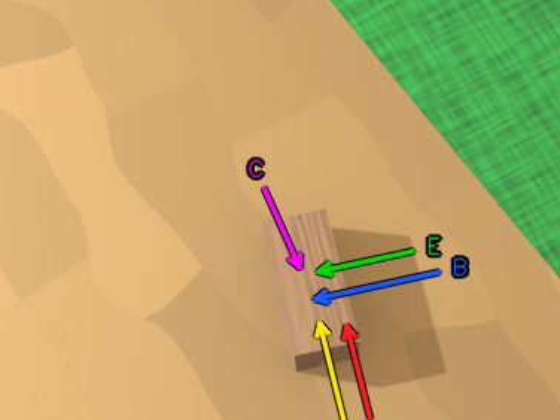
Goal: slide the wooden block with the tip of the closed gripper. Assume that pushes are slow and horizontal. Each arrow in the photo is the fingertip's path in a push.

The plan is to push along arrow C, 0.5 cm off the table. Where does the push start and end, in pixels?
From (264, 188) to (299, 267)

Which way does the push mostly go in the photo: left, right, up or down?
down

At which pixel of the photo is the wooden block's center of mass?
(311, 289)

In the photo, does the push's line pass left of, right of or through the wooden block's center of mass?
Through it

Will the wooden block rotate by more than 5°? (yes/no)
no
